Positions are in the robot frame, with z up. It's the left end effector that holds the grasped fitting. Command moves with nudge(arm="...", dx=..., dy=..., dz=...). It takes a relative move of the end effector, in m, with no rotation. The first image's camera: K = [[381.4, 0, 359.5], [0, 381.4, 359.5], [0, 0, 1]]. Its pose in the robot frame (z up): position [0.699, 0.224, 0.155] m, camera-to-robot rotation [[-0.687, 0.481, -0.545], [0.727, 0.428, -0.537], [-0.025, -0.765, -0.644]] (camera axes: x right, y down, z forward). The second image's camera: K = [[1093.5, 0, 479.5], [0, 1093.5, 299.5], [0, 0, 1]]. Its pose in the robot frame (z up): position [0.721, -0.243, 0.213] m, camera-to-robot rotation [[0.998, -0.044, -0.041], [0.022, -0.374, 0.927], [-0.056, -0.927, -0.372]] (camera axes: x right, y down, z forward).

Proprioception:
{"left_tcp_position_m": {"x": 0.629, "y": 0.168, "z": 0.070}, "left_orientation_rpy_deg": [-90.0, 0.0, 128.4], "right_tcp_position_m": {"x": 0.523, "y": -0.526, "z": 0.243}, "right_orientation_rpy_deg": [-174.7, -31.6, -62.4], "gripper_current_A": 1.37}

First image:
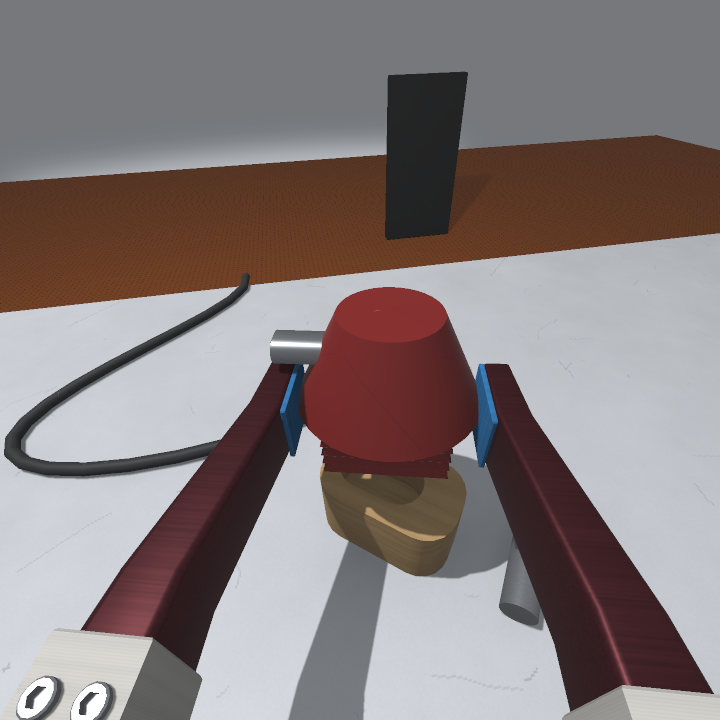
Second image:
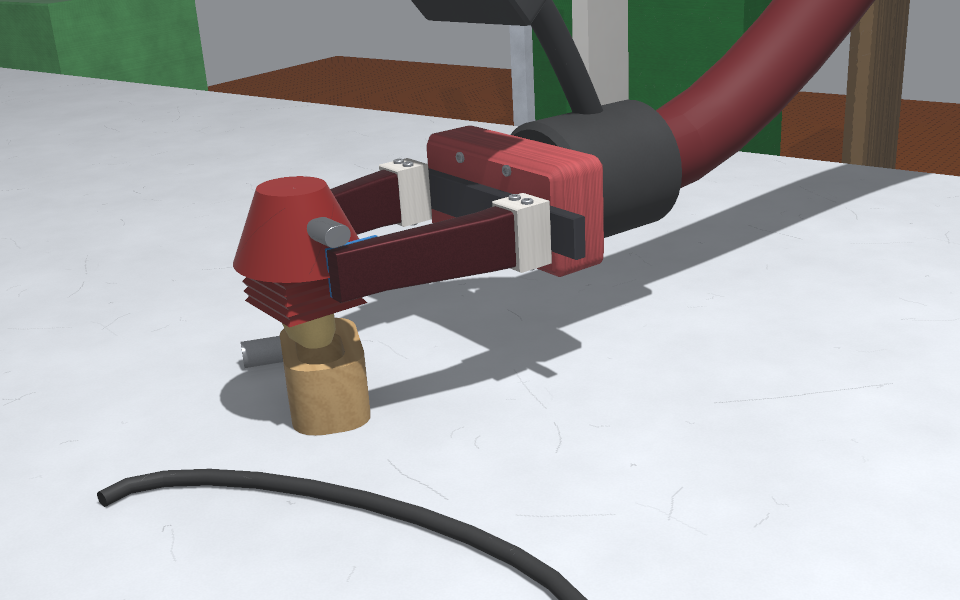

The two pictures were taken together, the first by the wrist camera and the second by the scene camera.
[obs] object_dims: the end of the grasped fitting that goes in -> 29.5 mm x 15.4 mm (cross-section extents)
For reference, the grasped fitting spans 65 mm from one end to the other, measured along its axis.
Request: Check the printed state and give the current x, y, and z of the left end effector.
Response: {"x": 0.629, "y": 0.168, "z": 0.070}
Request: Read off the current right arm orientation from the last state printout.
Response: [-174.7, -31.6, -62.4]
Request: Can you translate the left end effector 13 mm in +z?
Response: nudge(arm="left", dx=0.000, dy=0.000, dz=0.013)
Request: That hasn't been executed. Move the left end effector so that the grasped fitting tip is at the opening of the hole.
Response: nudge(arm="left", dx=0.003, dy=0.001, dz=-0.005)
